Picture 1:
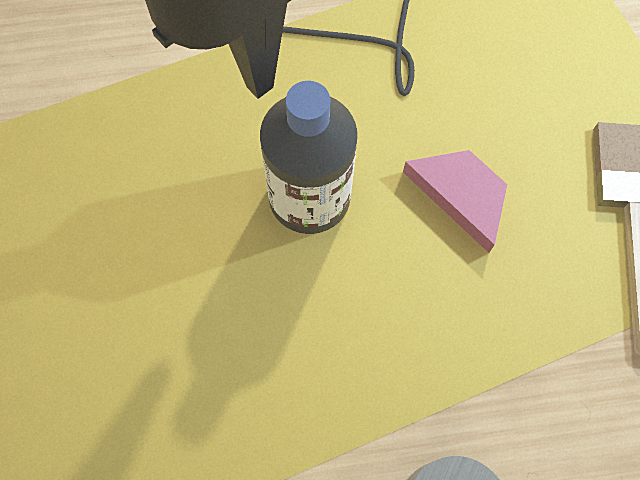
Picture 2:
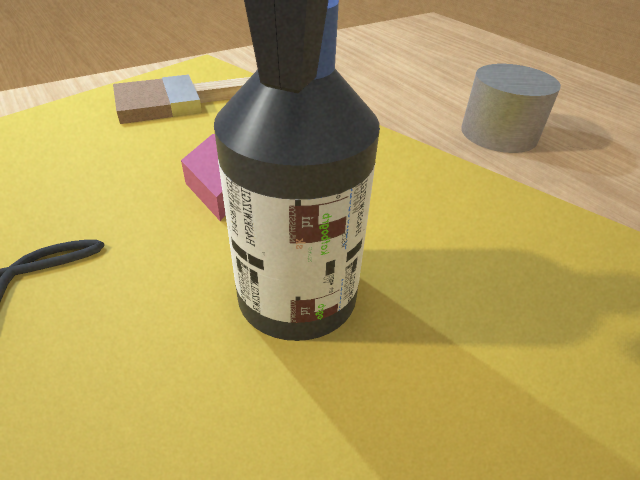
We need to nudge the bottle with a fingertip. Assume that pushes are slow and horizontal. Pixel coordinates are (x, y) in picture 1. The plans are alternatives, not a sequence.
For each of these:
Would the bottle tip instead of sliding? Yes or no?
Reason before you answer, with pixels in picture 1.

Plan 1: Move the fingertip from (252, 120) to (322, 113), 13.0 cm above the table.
Center of mass: (309, 162)
The push is 13.0 cm up, and the edge of the base is 3.3 cm past the center of mass.
Tipping takes table friction over about 0.3, and most tables have more.
Answer: Yes

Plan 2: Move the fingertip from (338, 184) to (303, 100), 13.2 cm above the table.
Center of mass: (309, 162)
The push is 13.2 cm up, and the edge of the base is 3.3 cm past the center of mass.
Tipping takes table friction over about 0.2, and most tables have more.
Answer: Yes
